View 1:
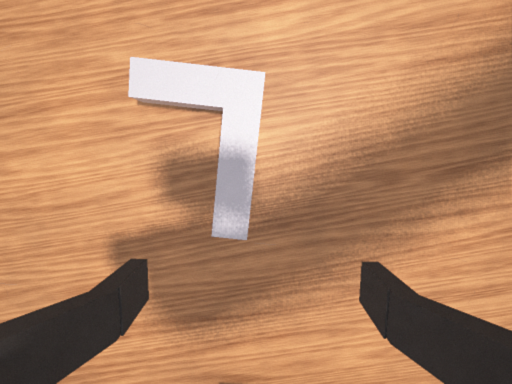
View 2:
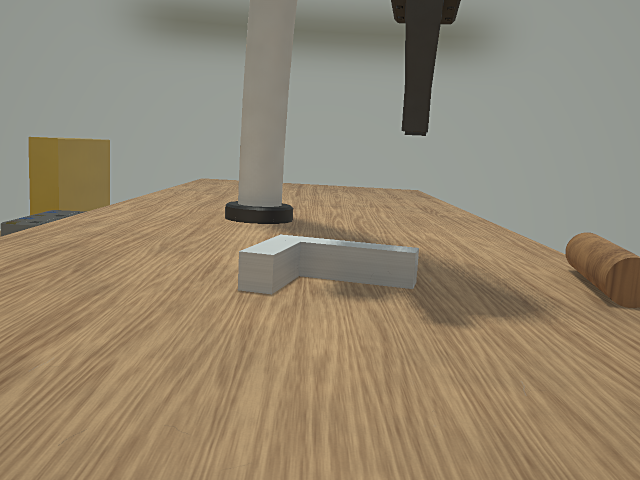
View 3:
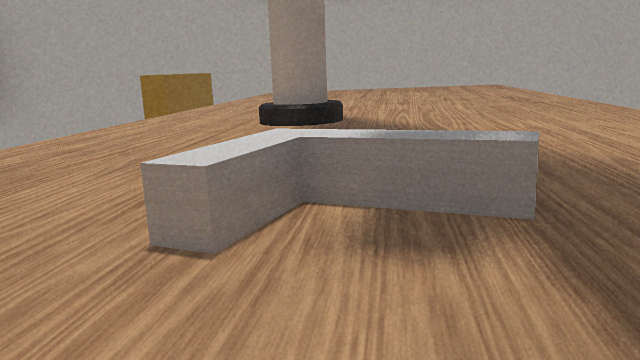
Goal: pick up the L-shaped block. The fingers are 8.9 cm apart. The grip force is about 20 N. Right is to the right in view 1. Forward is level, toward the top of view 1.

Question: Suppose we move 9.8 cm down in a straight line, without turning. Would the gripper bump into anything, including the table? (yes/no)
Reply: no
